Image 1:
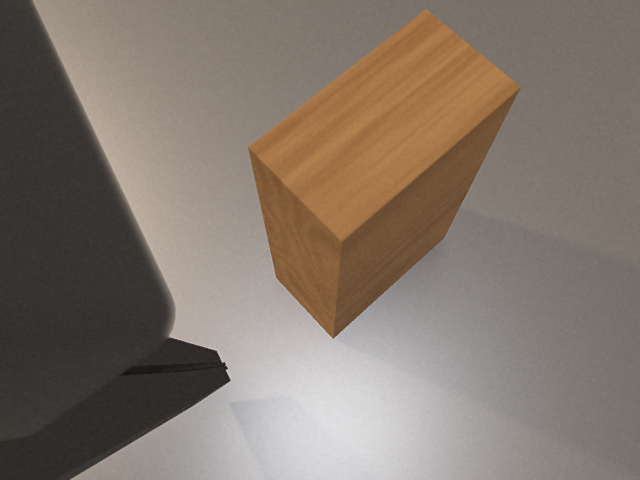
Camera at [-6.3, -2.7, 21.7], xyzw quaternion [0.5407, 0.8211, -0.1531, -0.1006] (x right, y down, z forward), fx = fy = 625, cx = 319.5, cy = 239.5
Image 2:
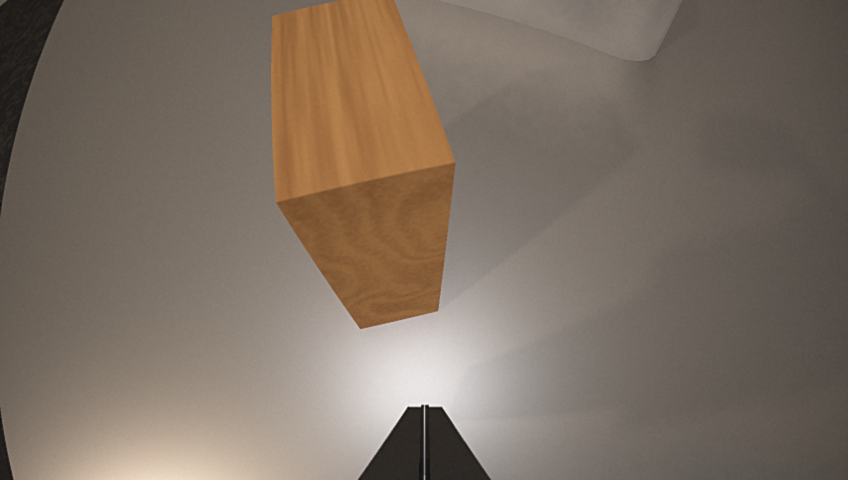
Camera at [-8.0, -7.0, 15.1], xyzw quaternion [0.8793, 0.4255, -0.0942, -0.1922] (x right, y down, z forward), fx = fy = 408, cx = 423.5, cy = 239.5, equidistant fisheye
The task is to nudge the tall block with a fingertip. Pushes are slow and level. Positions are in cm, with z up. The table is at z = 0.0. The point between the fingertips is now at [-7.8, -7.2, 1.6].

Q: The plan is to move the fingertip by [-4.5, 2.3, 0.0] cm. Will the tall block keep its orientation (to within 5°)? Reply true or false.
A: true

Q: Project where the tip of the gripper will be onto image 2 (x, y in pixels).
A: [395, 280]

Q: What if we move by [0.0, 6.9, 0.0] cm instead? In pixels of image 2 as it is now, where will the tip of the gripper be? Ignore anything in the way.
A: [574, 296]

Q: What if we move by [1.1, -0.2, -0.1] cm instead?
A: [441, 455]

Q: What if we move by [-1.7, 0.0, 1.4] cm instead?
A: [388, 381]

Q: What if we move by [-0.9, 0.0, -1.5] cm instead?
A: [408, 404]
